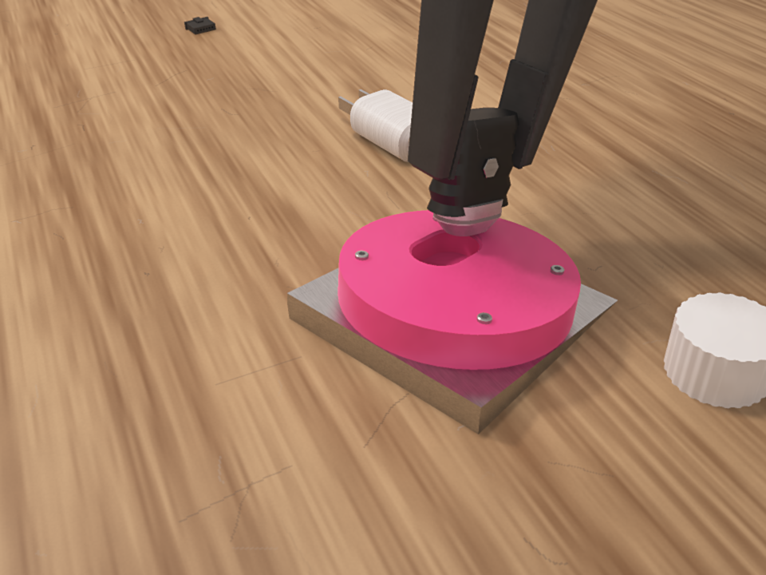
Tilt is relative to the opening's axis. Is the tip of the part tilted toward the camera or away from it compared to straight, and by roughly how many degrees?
Toward the camera, 8°
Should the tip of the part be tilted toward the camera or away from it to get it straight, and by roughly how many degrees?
Away from the camera, 8°
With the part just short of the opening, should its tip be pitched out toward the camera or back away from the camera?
Back away from the camera
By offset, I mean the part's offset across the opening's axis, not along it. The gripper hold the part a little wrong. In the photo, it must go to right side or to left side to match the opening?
Left side
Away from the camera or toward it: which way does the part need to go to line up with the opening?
toward
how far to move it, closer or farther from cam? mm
closer, 12.5 mm
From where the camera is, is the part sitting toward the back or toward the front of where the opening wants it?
back
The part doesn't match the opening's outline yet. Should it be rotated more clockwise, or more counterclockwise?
It should be rotated more counterclockwise.
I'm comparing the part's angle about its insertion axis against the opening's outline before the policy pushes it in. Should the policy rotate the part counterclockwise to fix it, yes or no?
Yes.
